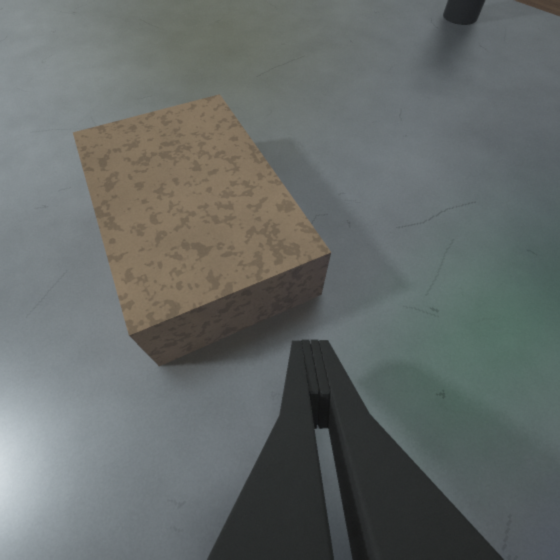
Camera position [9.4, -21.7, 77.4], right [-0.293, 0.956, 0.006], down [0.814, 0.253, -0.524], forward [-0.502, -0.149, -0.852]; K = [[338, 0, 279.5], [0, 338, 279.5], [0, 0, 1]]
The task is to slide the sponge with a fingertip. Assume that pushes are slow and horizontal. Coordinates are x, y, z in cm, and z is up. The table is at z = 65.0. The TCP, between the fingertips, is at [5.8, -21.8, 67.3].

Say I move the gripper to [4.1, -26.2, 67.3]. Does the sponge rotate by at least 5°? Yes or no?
Yes
